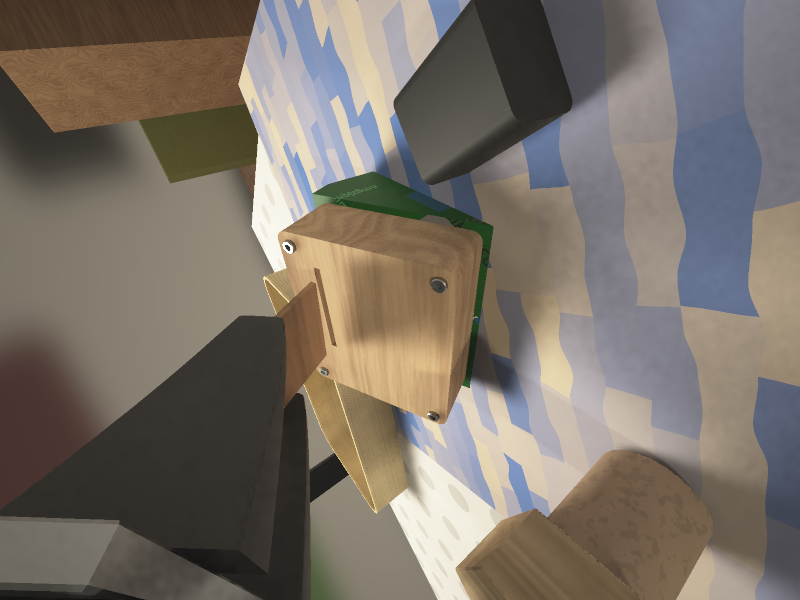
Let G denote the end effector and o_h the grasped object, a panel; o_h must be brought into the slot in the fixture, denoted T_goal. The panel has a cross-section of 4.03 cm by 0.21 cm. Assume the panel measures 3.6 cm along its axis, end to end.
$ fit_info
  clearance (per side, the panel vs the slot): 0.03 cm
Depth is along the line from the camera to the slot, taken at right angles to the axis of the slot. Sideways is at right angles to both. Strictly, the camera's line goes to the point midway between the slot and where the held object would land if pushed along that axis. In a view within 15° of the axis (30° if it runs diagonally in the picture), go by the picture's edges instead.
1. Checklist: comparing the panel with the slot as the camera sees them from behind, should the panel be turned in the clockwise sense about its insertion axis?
No
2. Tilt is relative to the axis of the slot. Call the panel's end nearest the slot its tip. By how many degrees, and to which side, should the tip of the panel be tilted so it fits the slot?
2° to the right
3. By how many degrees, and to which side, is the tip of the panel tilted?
2° to the left
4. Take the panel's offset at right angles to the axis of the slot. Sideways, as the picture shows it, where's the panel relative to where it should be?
Too far right
